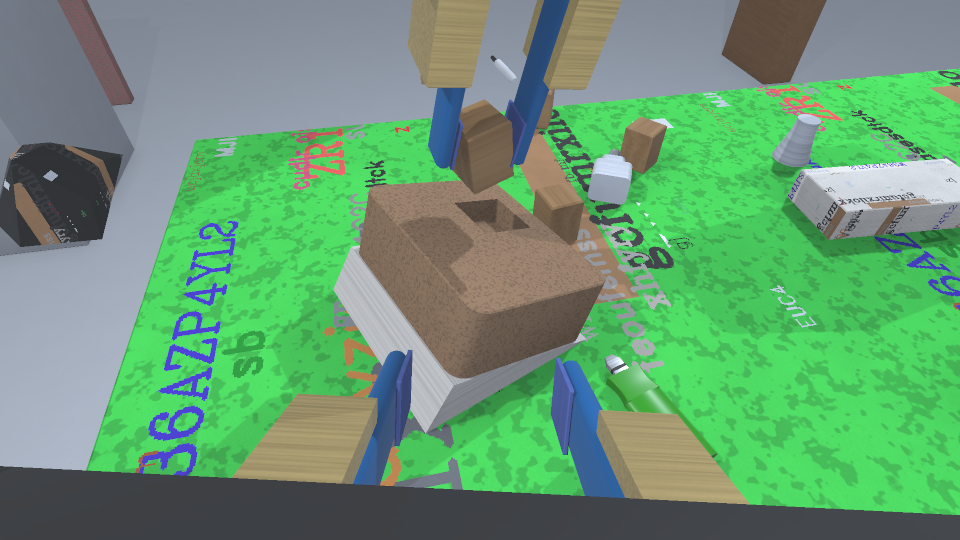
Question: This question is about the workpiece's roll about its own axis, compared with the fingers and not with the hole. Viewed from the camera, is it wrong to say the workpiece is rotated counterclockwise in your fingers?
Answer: No

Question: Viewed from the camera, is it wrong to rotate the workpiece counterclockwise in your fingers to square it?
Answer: Yes

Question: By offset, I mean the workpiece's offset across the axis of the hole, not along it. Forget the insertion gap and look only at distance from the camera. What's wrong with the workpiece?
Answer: Too close to the camera.

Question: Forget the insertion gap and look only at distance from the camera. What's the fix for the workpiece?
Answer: Move it away from the camera.

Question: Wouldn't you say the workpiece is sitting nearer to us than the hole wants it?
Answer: Yes

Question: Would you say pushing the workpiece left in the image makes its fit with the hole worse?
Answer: Yes

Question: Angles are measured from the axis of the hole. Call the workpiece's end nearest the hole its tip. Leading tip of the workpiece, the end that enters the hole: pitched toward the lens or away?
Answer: Away

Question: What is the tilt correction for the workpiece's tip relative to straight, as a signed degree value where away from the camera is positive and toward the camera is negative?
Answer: -20.8°

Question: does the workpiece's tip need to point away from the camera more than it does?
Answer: no

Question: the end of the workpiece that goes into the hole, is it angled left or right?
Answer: right
